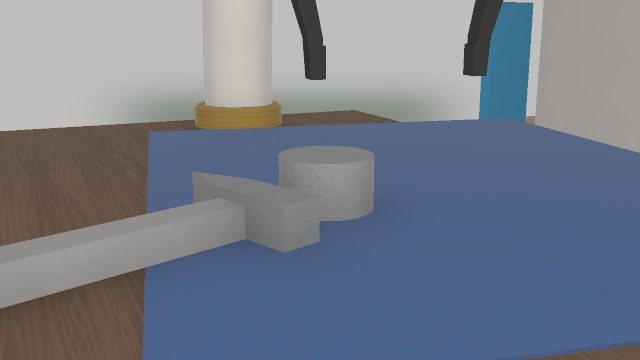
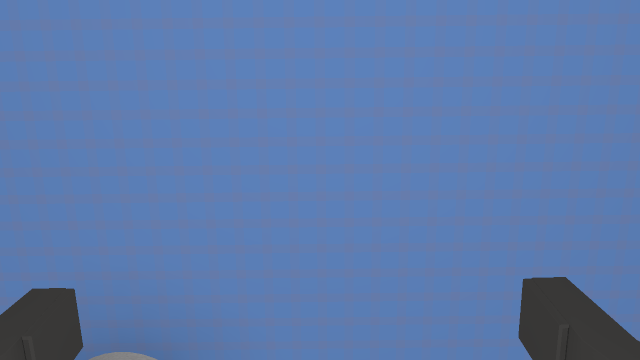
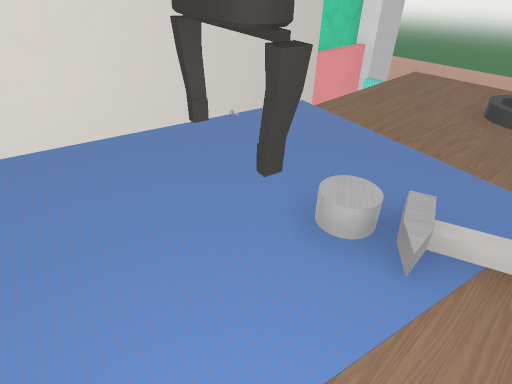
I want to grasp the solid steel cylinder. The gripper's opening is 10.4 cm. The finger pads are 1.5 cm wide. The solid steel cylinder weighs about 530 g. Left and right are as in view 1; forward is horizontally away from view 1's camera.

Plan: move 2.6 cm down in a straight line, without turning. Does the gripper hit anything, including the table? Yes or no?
No
